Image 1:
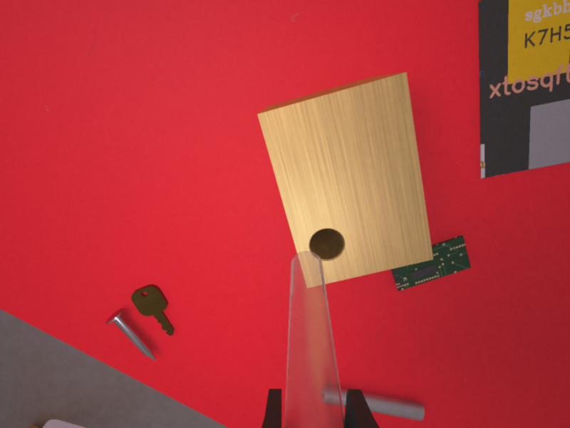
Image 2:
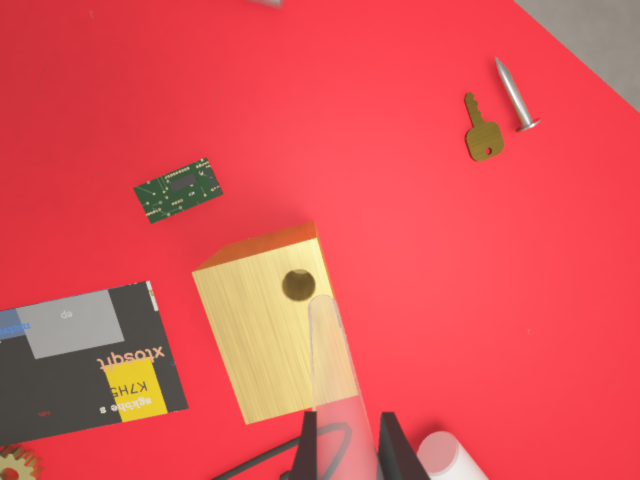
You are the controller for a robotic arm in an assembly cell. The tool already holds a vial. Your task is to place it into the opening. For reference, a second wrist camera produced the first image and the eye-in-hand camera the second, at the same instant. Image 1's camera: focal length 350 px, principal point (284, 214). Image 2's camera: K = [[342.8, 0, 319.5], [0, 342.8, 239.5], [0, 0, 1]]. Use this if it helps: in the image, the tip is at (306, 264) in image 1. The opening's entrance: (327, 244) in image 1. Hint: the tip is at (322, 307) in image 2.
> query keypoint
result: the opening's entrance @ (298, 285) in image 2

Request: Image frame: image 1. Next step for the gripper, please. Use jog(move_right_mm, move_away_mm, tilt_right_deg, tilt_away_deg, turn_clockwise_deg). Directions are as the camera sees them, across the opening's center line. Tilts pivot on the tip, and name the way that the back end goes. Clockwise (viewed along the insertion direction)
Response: jog(8.9, 3.6, 1, 2, 0)
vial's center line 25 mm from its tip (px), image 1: (308, 303)
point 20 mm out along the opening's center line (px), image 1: (332, 268)
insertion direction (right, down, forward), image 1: [0.01, -0.34, 0.94]
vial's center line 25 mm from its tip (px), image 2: (327, 341)
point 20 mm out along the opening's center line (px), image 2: (297, 302)
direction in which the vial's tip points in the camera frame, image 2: [-0.06, -0.20, 0.98]
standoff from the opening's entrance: 20.6 mm
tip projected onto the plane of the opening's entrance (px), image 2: (320, 289)
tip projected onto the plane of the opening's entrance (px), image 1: (304, 240)
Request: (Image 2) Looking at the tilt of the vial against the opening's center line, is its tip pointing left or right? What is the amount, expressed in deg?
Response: 1° left
